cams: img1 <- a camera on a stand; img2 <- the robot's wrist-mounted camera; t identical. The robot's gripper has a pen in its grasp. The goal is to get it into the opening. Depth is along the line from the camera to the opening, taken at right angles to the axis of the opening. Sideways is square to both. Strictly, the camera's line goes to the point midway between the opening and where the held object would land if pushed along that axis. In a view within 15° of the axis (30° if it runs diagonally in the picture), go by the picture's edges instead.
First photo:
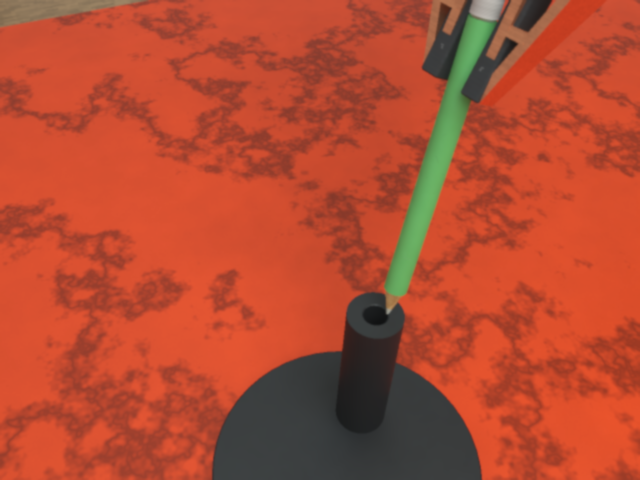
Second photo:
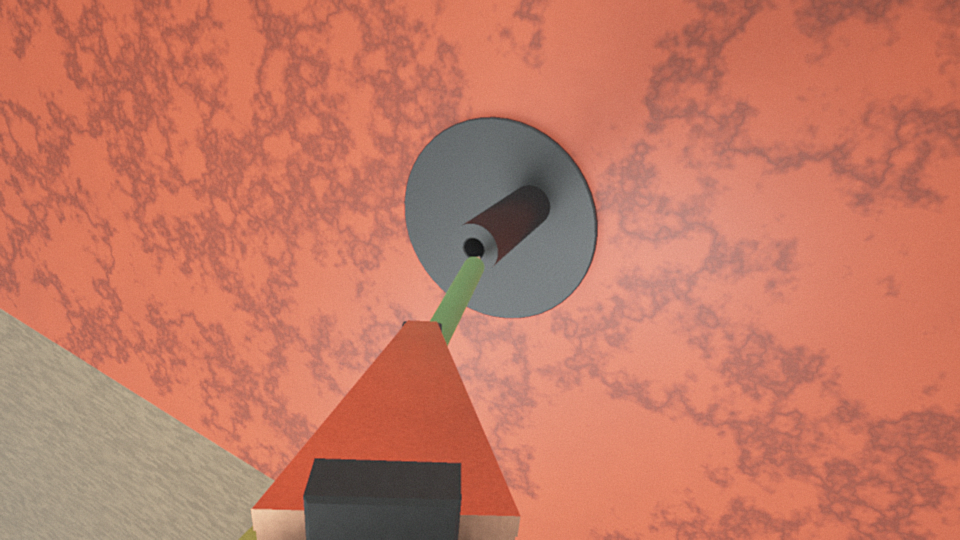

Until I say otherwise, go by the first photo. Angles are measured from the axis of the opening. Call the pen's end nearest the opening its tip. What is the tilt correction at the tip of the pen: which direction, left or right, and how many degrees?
Right, 6°
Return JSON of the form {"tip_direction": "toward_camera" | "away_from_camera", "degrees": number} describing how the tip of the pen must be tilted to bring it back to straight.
{"tip_direction": "away_from_camera", "degrees": 14}
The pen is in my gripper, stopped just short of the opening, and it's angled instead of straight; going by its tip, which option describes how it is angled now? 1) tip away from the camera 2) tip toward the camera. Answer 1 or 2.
2
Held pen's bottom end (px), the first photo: [387, 313]
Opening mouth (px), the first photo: [375, 314]
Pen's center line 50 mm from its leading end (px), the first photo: [422, 205]
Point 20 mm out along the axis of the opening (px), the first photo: [381, 281]
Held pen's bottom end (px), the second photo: [479, 257]
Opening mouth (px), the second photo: [473, 248]
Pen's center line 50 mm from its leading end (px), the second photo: [455, 301]
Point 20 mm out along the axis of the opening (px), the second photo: [453, 264]
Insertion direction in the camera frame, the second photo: [0.42, -0.35, 0.84]
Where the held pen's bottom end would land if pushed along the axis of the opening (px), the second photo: [480, 256]
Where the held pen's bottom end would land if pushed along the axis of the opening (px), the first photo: [387, 315]
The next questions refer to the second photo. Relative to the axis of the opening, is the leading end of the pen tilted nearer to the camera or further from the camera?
Further
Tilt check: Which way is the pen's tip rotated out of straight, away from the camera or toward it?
The tip is rotated 13° away from the camera.
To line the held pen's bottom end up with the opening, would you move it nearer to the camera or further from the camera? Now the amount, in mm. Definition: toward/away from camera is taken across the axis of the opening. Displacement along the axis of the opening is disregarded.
Further, 0.2 mm
